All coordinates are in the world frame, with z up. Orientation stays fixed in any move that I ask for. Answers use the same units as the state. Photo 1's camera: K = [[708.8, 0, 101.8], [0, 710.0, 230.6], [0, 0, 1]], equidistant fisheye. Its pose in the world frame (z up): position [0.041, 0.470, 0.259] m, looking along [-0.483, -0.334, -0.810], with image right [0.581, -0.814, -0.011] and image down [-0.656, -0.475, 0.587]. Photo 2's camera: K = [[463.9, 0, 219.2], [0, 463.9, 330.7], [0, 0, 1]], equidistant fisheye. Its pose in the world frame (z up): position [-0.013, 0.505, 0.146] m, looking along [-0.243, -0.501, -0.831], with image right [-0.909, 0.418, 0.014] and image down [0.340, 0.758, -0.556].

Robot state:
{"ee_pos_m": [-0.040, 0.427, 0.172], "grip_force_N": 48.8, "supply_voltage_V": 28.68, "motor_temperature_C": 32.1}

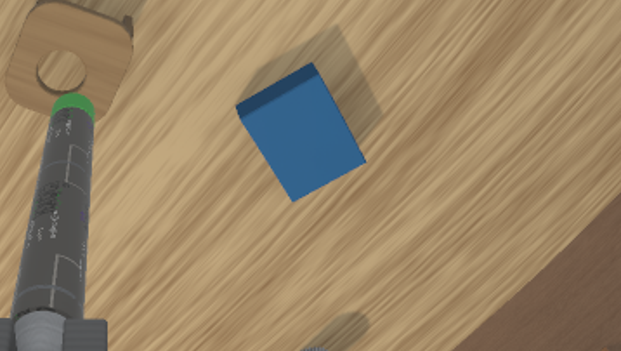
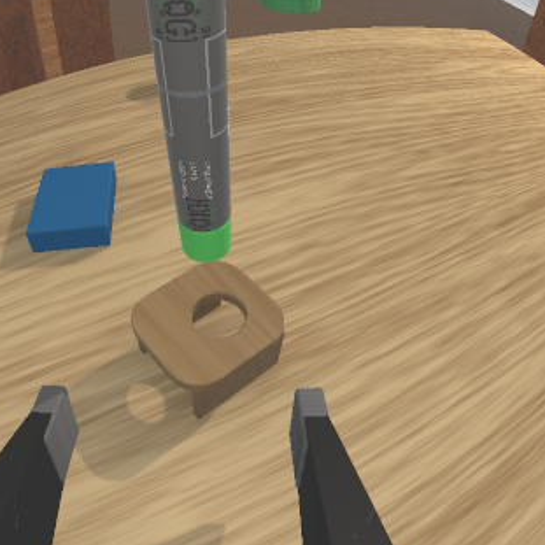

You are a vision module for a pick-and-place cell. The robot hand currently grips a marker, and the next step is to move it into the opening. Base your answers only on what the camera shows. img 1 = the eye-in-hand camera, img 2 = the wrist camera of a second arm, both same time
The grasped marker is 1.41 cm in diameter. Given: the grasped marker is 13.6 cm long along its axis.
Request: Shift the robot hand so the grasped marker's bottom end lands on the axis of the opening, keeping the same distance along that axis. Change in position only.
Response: [-0.001, 0.006, 0.000]
